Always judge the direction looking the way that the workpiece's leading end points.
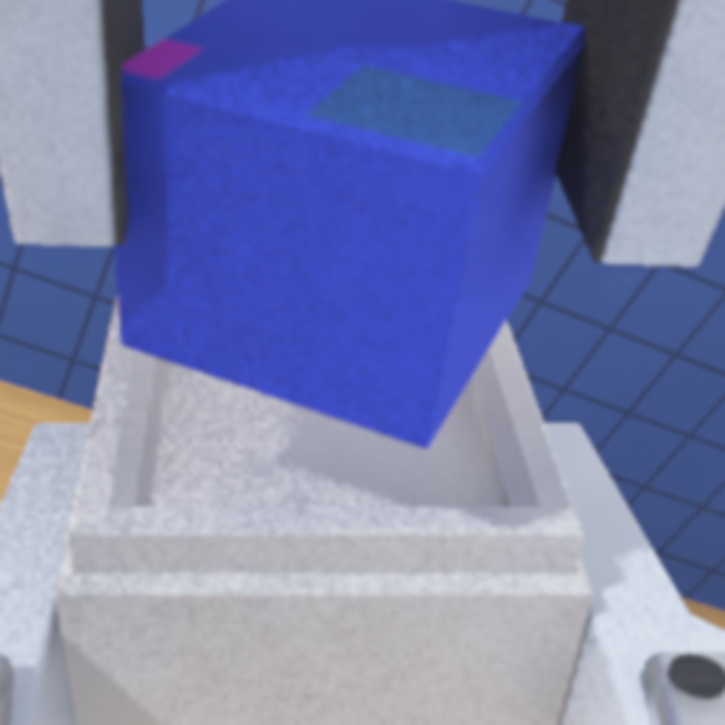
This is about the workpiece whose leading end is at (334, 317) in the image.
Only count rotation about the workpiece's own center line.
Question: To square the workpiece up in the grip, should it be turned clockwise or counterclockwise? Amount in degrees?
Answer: 27° counterclockwise
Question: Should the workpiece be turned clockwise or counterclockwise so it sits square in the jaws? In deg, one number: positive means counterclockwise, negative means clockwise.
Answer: 27
